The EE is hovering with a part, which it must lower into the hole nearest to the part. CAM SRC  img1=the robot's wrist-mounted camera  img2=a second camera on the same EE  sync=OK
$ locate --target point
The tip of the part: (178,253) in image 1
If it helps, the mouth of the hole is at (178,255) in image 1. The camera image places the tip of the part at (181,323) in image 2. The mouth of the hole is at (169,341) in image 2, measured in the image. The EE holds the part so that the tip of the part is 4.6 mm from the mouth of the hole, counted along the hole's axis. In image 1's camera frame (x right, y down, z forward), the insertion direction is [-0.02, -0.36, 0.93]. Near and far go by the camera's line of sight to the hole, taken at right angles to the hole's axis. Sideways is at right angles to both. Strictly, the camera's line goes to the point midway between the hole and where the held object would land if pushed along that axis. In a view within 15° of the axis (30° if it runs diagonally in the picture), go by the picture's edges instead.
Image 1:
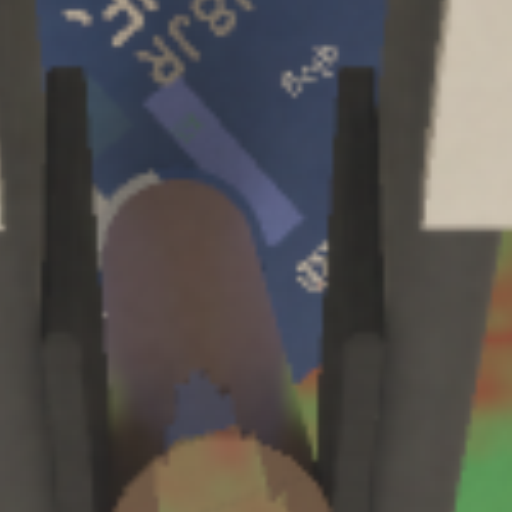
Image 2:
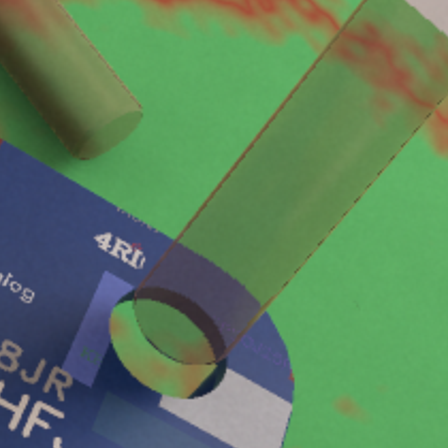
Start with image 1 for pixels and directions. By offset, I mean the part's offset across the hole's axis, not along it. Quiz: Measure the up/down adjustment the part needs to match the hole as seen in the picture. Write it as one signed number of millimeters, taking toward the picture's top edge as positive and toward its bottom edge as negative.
-1.1 mm
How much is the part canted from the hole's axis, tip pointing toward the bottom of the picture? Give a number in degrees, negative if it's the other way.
-0.6
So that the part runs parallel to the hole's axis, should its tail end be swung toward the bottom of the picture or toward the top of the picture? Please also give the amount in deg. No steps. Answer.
up, 0.6 degrees
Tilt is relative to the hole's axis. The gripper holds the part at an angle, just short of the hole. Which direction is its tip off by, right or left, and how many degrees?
Left, 2.4 degrees
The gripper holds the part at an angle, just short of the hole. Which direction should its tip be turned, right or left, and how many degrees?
Right, 2.4 degrees
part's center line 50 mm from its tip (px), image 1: (199,392)
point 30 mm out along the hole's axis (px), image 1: (174,327)
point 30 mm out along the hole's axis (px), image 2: (296,200)
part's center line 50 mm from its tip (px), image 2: (400,53)
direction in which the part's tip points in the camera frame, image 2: [-0.59, 0.67, 0.45]
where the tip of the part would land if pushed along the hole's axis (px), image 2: (162,343)
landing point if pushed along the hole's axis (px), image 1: (178,243)
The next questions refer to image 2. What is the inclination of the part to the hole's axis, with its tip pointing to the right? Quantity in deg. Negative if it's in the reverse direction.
+1.9
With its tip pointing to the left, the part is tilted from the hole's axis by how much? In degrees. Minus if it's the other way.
-1.9
